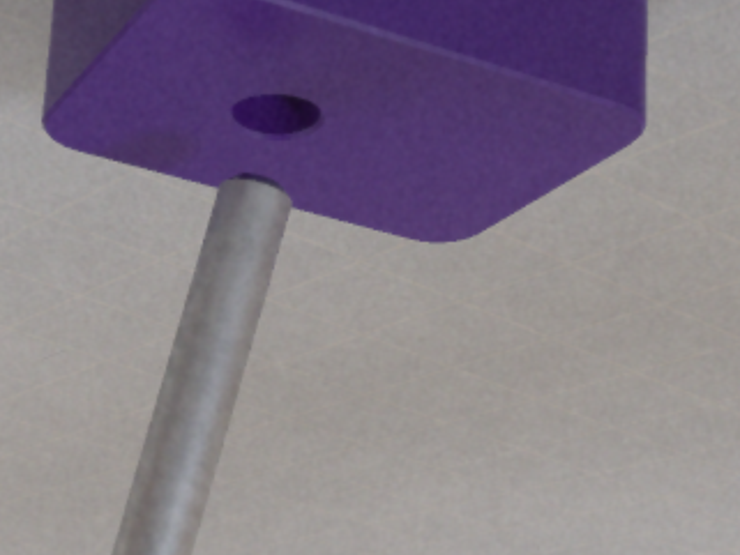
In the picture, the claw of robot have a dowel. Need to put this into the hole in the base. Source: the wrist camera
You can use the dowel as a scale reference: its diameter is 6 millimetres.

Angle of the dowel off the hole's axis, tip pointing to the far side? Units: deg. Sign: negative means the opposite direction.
-4
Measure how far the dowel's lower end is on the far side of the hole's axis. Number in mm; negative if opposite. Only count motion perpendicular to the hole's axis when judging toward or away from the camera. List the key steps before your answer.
Tip at (258, 184), hole at (275, 117)
Gap along the axis ≈ 7.4 mm
Pushed straight in, it lands at (264, 101)
Its miss has a component of 16.4 px to the near side
Scale that way ≈ 5.87 px/mm
Offset = 16.4 / 5.87 = 2.8 mm
=> -2.8
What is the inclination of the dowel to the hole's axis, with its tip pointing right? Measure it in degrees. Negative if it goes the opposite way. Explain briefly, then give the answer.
Tip at (258, 184)
30 mm back along its center line: (156, 537)
If it were straight, that would be at (234, 544)
The difference has a component of 79.2 px left
At about 12.95 px/mm, that's 79.2 / 12.95 = 6.1 mm
Its tail end leans asin(6.1 / 30) = 12° that way, so its tip points right
=> 12
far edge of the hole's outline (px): (274, 138)
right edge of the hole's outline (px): (319, 119)
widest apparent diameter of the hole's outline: 88 px
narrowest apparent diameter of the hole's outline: 42 px
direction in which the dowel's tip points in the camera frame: [0.28, -0.95, 0.13]
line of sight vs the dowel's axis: 69°
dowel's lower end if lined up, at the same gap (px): (270, 199)
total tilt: 13°
